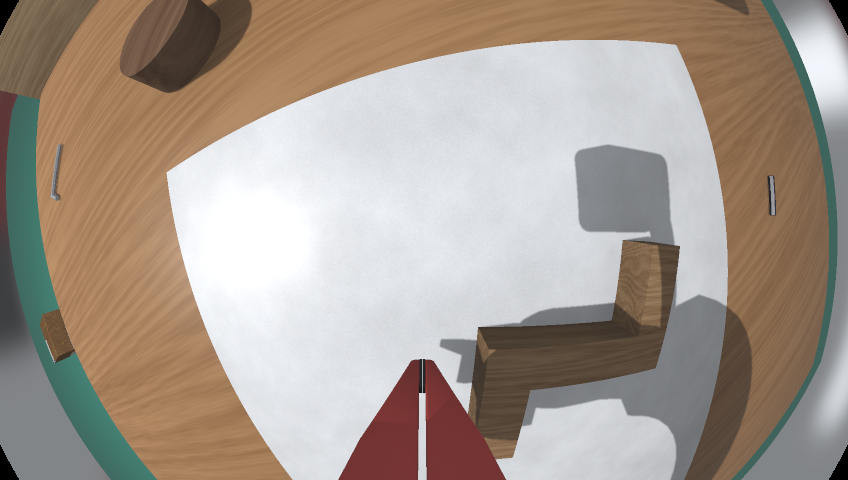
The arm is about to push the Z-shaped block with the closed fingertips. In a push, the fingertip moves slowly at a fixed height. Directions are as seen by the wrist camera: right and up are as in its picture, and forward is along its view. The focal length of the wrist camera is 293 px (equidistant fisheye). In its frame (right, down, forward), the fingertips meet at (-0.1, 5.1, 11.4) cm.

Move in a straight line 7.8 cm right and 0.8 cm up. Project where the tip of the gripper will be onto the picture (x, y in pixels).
(592, 333)

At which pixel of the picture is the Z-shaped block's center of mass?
(577, 352)

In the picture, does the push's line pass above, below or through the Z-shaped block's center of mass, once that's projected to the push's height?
Above it

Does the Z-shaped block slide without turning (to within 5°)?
No
